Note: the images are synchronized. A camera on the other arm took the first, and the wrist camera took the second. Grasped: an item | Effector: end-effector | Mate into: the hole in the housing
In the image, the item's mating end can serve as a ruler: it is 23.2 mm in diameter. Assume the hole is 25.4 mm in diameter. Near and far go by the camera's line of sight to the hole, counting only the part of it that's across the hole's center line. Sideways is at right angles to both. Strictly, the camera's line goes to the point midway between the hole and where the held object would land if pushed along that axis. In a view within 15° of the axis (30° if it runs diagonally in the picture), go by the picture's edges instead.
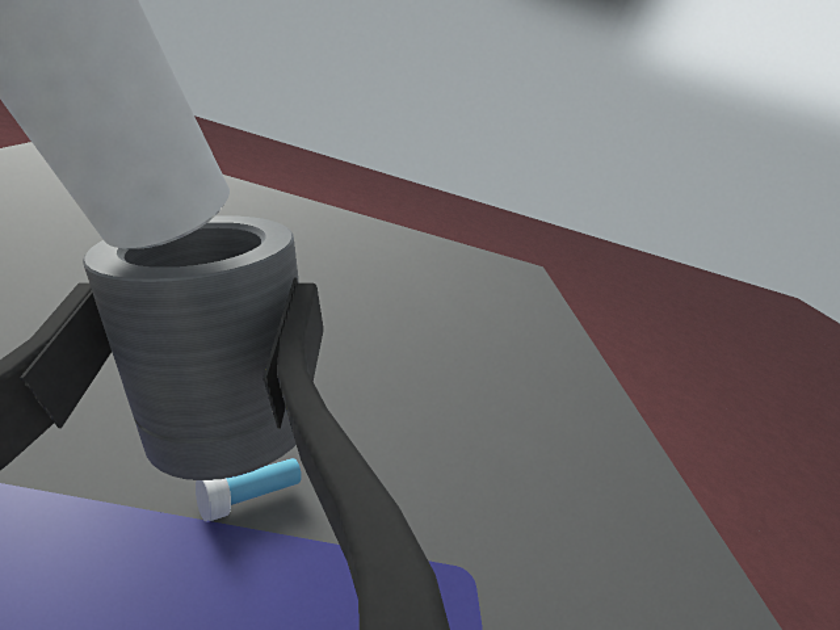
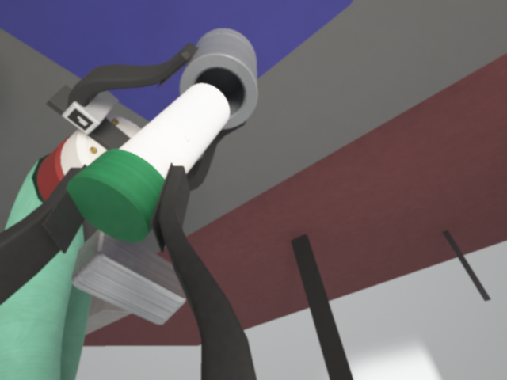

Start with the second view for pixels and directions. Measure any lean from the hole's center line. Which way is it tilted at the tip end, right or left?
right
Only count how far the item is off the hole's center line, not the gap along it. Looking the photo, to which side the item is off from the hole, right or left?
Left
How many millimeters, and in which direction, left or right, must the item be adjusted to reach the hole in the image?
3.9 mm, right
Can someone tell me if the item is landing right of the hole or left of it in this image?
It's landing left of it.
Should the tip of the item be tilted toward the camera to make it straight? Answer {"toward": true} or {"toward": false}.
{"toward": false}
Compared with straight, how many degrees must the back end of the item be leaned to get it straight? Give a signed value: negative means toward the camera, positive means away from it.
-6°
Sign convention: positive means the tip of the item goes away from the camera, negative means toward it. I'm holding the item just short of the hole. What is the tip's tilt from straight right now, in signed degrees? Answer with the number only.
-6
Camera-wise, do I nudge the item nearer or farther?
nearer
